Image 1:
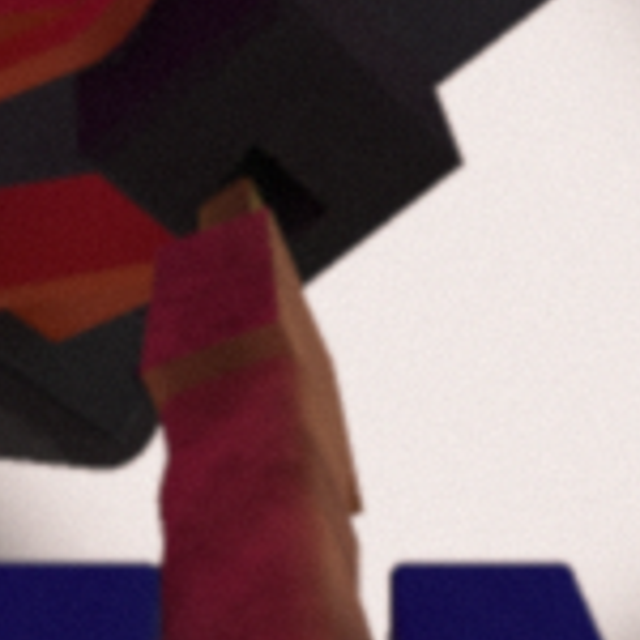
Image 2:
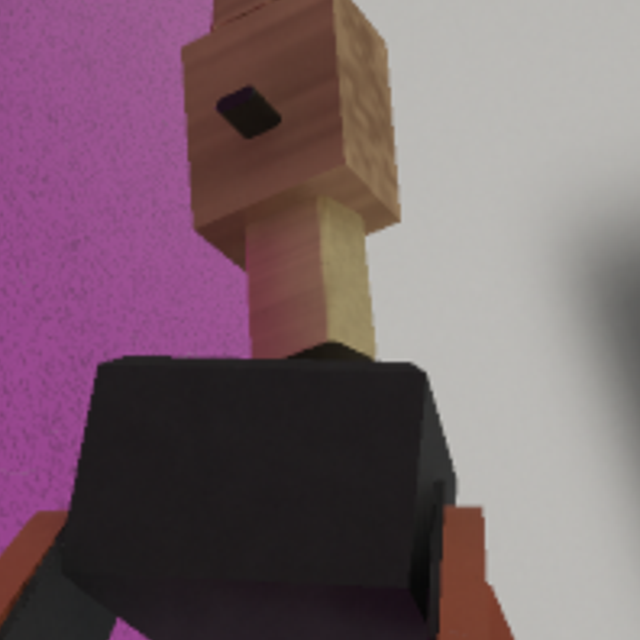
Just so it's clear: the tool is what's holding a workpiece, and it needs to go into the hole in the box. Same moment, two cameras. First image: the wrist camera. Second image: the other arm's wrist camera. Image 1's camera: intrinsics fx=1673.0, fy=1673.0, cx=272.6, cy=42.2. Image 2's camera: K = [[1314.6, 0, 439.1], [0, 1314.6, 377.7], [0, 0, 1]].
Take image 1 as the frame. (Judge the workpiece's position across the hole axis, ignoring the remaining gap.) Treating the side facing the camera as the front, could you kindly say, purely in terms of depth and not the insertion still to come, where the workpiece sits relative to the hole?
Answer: Behind it
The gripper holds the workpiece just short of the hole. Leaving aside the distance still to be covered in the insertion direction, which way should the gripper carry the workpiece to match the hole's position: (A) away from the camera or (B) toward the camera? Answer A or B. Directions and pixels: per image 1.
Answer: B
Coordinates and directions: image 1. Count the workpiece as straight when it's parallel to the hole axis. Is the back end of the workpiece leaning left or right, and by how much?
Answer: Left, 2°
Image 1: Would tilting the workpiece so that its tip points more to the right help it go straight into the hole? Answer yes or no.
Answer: no
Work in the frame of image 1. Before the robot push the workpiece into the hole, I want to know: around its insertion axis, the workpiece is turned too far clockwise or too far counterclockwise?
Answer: Too far clockwise
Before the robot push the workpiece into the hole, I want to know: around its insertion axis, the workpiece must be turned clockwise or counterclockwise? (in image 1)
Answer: Counterclockwise
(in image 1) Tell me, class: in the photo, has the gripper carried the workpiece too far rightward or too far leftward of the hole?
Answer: It has carried it too far leftward.
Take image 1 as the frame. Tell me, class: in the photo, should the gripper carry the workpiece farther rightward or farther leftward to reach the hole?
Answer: It should carry it farther rightward.
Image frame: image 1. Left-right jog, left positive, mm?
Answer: -3.0 mm
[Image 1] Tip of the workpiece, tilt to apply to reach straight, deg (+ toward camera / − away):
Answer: 12°
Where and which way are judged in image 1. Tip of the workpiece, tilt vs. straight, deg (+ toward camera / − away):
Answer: -12°
